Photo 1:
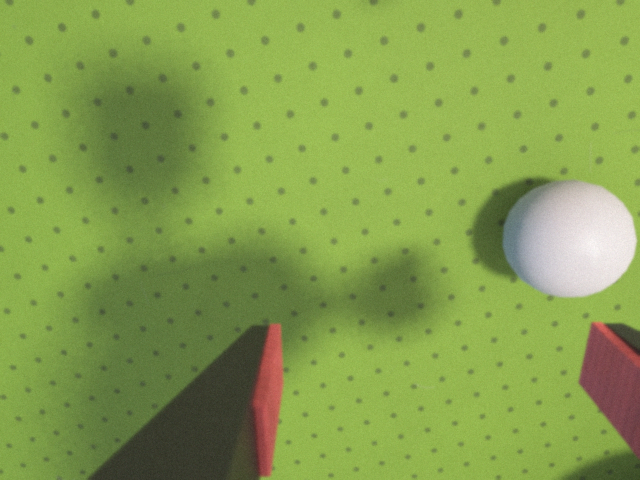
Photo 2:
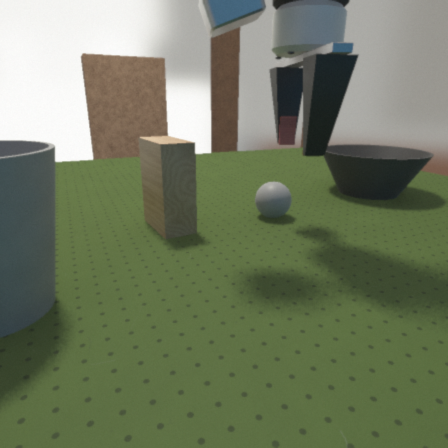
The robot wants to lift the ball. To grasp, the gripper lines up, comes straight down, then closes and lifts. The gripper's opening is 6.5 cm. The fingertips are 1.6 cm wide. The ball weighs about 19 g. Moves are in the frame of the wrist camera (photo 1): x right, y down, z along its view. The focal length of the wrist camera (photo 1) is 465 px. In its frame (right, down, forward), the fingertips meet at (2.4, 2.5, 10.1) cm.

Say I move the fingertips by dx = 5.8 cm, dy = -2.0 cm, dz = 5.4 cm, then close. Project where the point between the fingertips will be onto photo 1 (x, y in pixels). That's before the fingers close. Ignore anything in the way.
(565, 253)

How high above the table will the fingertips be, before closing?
2.2 cm

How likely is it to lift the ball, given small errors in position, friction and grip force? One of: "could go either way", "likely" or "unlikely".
likely
